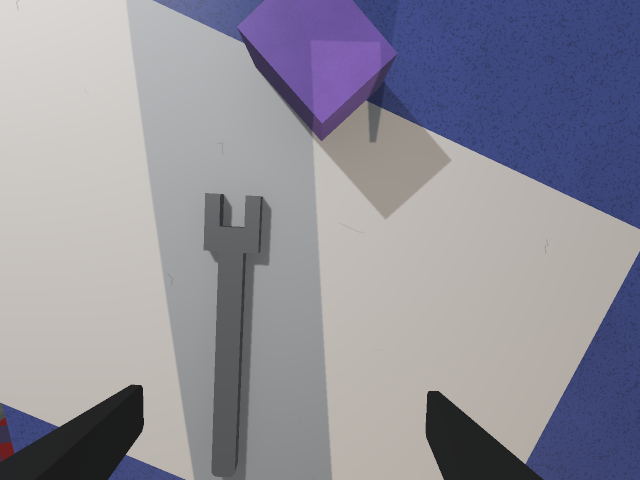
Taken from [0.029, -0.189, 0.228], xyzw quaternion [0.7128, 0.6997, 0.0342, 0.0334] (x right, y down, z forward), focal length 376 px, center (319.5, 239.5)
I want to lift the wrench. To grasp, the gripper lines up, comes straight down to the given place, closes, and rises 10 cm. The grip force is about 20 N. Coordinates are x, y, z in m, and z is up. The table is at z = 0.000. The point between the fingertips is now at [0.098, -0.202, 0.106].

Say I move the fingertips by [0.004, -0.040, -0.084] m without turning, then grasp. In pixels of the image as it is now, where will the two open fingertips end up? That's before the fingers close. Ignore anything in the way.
[142, 333] and [312, 337]

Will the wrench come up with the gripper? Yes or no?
No

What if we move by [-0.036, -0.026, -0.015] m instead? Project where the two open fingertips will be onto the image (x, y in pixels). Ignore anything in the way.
[86, 291] and [345, 297]

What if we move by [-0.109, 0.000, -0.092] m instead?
[208, 130] and [381, 134]
